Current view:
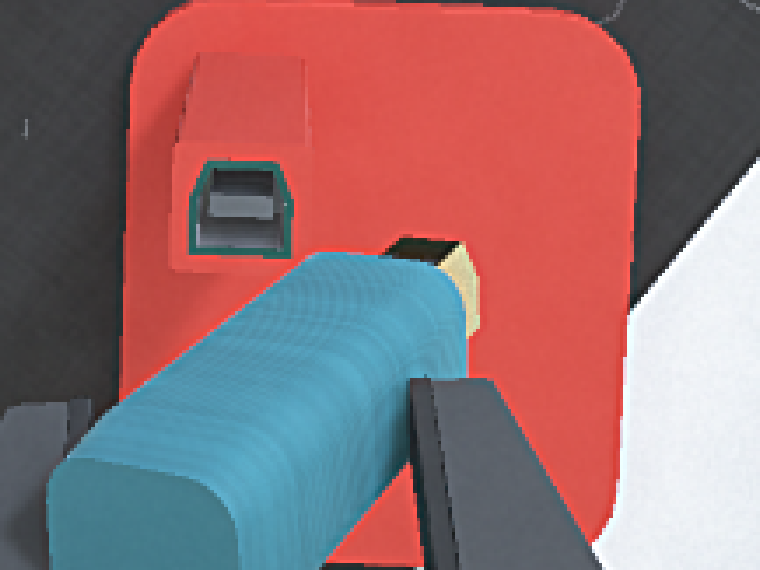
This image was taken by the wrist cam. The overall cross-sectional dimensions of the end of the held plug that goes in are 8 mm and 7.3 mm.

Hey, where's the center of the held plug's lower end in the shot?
(435, 278)

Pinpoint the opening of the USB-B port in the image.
(240, 208)

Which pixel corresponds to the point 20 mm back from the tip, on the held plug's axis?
(341, 367)

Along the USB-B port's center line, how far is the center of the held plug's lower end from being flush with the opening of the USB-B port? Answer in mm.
20 mm

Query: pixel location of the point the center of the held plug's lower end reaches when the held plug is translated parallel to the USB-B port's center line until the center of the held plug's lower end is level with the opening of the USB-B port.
(415, 209)

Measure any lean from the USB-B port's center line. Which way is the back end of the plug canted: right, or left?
It's canted left.

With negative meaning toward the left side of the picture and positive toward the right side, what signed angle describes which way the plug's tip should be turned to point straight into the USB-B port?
-27°

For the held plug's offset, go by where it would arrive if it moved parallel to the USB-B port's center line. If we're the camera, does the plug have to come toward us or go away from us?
toward us

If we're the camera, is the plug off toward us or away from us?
away from us

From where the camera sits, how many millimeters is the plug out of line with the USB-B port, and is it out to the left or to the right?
17 mm, to the right

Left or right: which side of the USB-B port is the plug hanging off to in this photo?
right

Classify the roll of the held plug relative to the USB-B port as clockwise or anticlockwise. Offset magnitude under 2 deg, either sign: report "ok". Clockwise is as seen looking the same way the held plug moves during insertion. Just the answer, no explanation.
anticlockwise

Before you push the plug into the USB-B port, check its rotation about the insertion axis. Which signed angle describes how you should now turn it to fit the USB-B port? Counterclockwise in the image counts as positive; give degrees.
-5°
